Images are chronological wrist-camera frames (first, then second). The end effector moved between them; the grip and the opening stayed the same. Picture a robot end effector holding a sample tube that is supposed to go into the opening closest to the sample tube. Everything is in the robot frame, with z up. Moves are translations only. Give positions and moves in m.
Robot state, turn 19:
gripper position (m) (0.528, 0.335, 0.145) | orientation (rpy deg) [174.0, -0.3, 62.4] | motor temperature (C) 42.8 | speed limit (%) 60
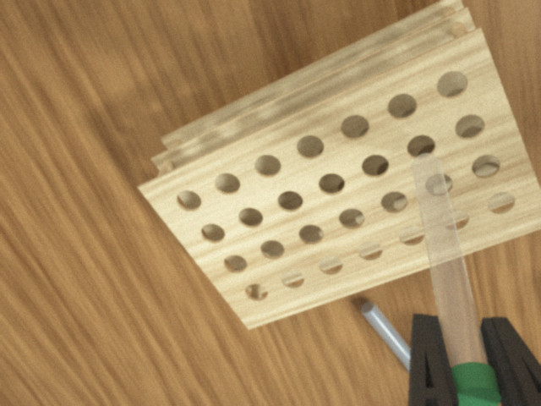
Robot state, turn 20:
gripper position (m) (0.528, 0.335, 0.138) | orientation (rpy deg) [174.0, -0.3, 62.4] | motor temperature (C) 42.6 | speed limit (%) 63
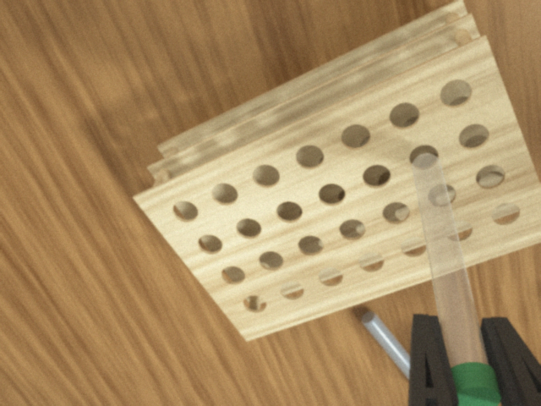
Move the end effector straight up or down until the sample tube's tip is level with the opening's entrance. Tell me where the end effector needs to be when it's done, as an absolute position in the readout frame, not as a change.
(0.528, 0.335, 0.134)

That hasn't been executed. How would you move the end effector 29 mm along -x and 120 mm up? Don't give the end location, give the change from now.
(-0.029, 0.000, 0.120)

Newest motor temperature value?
42.6 C
